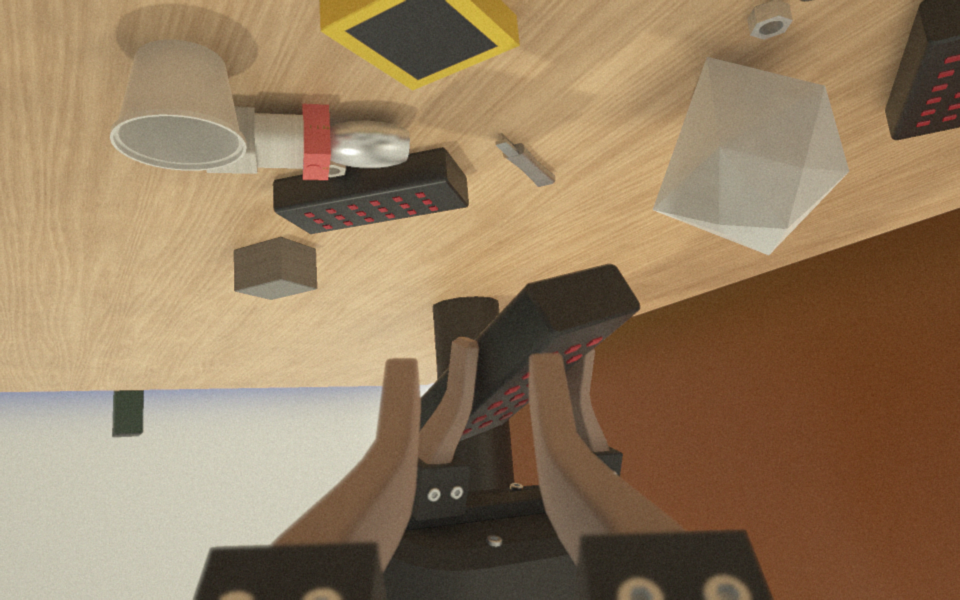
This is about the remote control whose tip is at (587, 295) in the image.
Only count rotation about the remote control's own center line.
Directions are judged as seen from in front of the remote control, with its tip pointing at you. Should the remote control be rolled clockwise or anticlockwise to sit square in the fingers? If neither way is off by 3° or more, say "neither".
Clockwise

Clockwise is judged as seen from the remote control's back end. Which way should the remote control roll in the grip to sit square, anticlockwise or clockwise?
Anticlockwise
